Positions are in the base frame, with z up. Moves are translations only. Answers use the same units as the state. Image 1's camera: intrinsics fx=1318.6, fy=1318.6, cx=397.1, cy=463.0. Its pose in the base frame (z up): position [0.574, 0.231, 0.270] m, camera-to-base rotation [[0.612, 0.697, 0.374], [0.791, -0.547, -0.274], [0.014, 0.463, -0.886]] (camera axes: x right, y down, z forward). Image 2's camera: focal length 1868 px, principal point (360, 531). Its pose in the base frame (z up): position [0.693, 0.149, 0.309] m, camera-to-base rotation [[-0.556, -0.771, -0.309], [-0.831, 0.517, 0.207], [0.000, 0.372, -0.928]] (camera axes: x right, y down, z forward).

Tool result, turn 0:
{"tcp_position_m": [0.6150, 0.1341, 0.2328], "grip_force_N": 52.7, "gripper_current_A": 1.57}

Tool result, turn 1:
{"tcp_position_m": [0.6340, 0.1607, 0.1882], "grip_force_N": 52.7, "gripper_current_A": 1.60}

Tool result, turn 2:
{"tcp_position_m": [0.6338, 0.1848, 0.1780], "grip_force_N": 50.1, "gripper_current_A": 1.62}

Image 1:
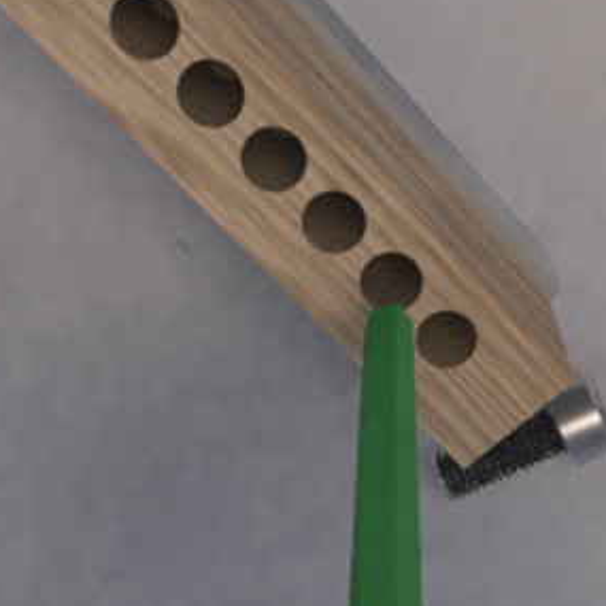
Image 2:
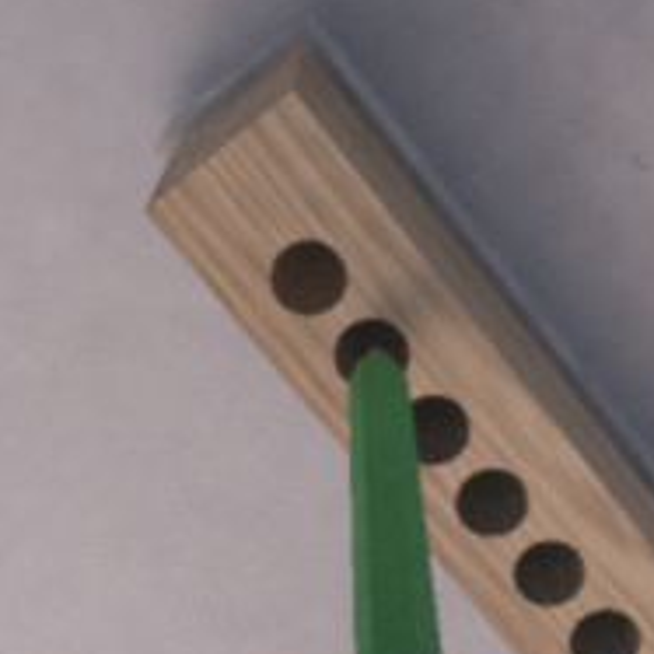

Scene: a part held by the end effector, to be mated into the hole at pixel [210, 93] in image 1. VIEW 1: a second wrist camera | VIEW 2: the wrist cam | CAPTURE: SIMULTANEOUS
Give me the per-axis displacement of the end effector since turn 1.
[-0.0002, 0.0241, -0.0102]
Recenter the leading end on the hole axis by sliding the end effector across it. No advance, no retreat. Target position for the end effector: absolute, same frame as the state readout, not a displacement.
[0.5927, 0.1828, 0.1780]
